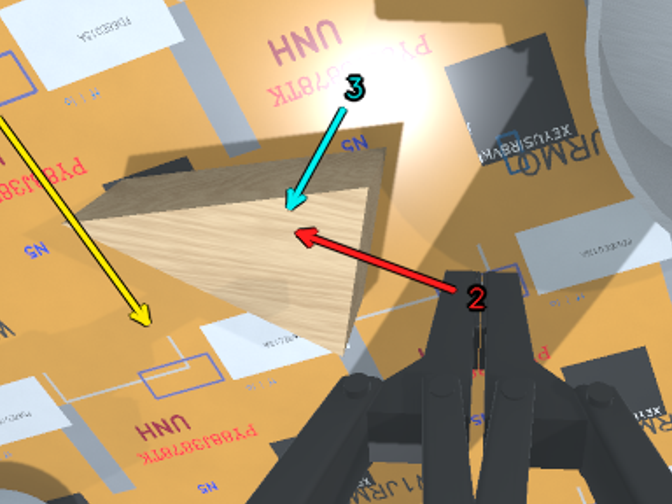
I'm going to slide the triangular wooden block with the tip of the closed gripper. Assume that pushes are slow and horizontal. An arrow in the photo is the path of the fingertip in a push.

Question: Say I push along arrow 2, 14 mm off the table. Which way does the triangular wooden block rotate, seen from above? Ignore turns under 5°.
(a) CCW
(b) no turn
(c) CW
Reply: b

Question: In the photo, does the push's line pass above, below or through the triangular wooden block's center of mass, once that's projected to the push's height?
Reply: Through it

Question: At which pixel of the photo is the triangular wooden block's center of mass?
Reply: (276, 233)

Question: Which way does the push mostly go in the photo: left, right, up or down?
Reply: left
